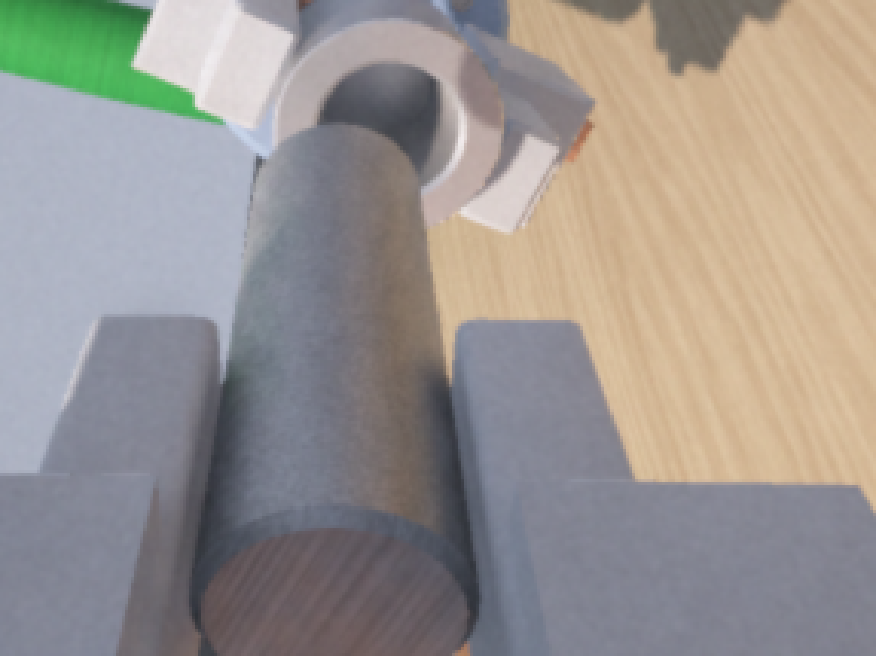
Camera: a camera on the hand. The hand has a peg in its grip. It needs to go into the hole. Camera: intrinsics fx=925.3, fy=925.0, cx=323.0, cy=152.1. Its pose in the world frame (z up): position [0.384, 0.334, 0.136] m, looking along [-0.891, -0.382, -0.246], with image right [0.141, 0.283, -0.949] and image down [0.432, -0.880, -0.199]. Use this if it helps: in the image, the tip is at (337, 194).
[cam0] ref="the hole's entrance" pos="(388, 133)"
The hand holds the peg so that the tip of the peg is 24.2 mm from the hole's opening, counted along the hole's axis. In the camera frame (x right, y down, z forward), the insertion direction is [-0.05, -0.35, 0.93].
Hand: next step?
Swing the peg's tail end 6° to the right and 7° nearer to the camera, pivoting on its tip. Move the peg 8.7 mm to the right and 3.1 mm further from the camera. Then guide it straight in.
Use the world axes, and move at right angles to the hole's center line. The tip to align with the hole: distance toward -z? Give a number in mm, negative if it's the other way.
9.0
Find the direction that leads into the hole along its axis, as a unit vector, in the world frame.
[-0.99, -0.06, -0.11]
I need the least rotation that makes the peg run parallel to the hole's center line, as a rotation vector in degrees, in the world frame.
[-1, 2, 8]
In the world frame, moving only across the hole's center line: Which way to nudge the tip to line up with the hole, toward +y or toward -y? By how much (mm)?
+y, 1.7 mm
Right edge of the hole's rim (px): (459, 115)
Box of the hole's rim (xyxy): [317, 64, 460, 199]
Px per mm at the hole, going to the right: 6.8
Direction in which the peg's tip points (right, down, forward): [0.02, -0.47, 0.88]
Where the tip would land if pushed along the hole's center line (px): (326, 129)
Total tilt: 9°
